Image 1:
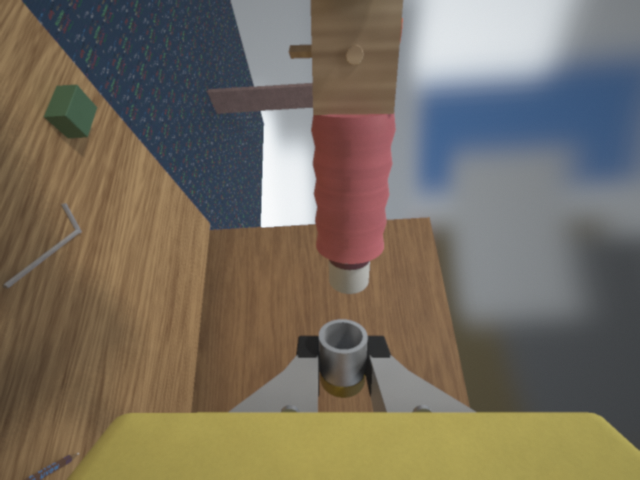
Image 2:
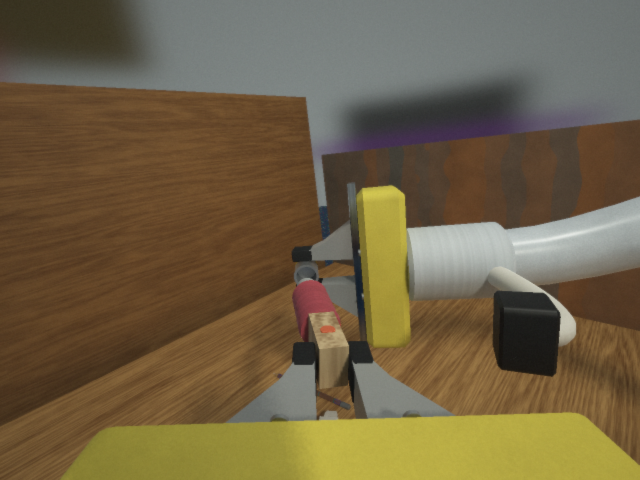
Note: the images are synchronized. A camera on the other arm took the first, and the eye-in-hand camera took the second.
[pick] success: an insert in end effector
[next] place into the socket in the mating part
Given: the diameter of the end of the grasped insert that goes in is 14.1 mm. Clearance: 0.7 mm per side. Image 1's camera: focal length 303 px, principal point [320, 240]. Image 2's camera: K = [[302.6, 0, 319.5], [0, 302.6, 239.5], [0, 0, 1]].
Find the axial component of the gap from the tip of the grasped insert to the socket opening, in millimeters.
24.9
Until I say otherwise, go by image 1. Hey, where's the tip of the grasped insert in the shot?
[348, 281]
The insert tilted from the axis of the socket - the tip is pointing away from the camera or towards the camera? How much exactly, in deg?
8° away
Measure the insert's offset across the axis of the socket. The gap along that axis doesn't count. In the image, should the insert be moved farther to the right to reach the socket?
No
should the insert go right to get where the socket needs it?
no
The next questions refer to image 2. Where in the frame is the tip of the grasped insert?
[306, 287]
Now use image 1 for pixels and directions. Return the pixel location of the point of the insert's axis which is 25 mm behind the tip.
[350, 219]
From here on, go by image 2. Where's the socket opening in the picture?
[306, 276]
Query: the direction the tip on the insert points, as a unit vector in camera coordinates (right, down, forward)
[-0.17, -0.23, 0.96]
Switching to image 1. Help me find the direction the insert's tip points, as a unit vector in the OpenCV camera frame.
[0.03, 0.85, 0.53]
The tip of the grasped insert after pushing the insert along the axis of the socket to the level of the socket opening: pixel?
[347, 335]
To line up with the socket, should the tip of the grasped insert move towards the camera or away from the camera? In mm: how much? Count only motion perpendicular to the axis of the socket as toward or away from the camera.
0.3 mm away
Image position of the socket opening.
[343, 335]
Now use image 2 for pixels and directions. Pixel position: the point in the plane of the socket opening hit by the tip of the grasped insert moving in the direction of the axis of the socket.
[306, 274]
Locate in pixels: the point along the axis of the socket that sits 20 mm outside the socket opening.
[306, 286]
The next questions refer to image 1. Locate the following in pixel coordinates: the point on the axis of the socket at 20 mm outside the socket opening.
[343, 292]
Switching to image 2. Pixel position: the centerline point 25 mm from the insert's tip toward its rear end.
[311, 302]
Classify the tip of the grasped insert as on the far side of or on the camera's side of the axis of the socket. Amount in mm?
1.7 mm to the camera's side
